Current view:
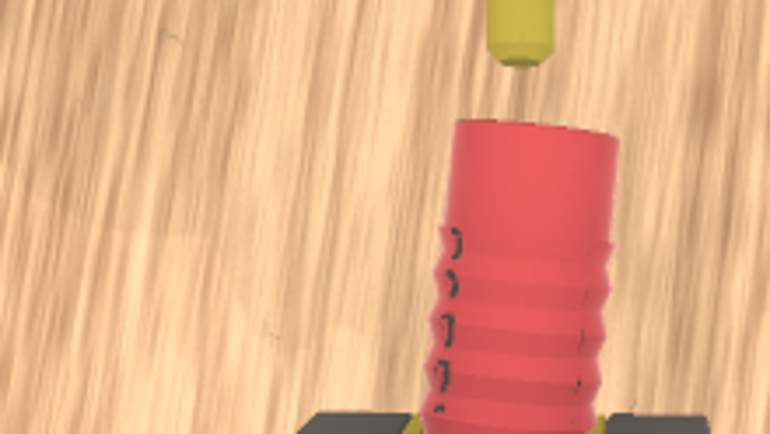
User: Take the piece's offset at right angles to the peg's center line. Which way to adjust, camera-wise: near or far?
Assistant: Near.
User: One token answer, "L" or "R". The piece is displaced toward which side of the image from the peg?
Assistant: R
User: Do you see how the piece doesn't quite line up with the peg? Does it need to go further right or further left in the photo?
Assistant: It needs to go further left.
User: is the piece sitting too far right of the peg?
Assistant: yes
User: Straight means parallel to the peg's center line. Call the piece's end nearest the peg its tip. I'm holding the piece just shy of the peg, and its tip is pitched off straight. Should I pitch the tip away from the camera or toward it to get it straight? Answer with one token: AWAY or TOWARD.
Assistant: AWAY
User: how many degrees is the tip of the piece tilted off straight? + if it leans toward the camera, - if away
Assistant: +7.8°
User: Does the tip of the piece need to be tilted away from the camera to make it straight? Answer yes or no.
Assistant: yes
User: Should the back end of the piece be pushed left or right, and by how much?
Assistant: Right, 4.9°
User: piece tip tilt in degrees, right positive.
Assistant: 4.9
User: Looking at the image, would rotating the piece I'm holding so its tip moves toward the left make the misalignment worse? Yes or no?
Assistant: No
